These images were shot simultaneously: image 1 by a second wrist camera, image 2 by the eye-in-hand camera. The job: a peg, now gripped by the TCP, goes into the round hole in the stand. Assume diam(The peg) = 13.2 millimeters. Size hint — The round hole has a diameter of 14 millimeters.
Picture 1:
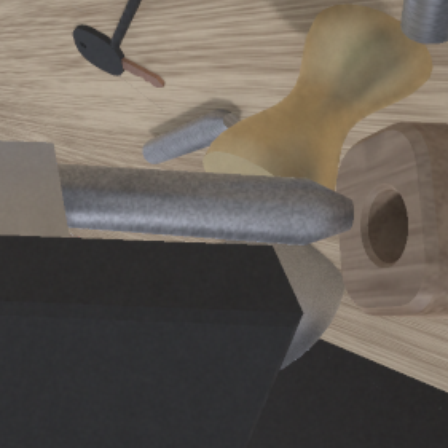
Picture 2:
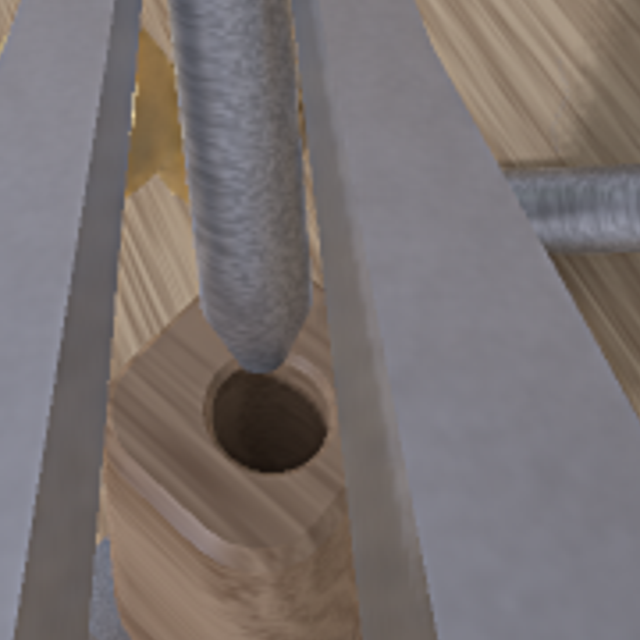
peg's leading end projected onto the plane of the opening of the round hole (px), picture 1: [372, 215]
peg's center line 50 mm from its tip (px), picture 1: [87, 196]
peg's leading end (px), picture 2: [261, 352]
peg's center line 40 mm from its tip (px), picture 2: [234, 57]
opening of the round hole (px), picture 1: [382, 225]

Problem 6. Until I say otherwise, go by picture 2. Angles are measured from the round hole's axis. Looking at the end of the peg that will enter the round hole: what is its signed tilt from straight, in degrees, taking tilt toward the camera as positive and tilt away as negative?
9°

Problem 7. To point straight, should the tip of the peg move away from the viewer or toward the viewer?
away

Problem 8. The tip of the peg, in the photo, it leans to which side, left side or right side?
right

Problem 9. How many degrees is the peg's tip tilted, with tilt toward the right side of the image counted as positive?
5°
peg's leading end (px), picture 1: [348, 214]
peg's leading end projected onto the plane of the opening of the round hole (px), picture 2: [261, 377]

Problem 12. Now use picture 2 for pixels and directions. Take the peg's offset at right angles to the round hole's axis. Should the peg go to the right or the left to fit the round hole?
It should go to the right.

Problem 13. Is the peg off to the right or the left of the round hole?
It's off to the left.

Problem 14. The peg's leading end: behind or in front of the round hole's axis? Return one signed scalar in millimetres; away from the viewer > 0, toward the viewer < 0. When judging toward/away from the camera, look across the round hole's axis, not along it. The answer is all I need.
4.1
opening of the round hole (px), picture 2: [270, 409]

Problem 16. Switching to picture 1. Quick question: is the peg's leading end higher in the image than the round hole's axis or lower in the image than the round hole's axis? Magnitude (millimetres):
higher, 1.9 mm

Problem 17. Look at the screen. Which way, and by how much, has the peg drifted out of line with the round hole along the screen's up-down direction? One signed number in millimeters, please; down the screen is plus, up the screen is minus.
-1.9 mm
